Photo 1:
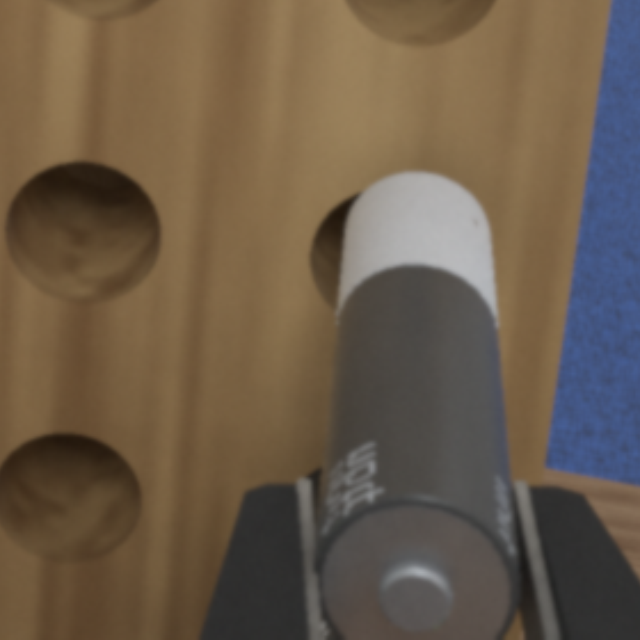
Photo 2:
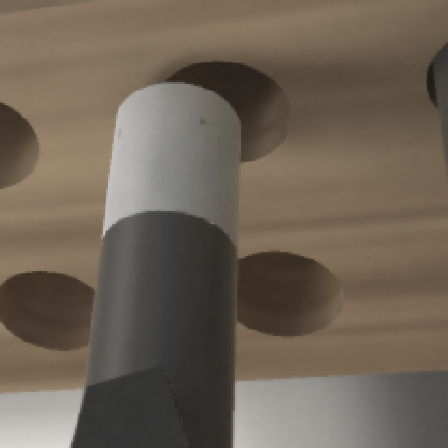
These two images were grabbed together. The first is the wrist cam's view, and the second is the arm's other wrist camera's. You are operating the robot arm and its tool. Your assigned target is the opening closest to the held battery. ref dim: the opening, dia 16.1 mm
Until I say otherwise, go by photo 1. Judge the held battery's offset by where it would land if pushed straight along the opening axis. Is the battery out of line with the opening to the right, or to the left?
right
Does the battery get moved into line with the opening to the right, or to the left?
left
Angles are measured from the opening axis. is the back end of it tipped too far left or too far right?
left
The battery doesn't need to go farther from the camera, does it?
Yes, it does.
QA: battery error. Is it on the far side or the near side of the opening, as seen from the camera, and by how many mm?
Near side, 4 mm
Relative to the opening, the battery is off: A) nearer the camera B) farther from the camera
A
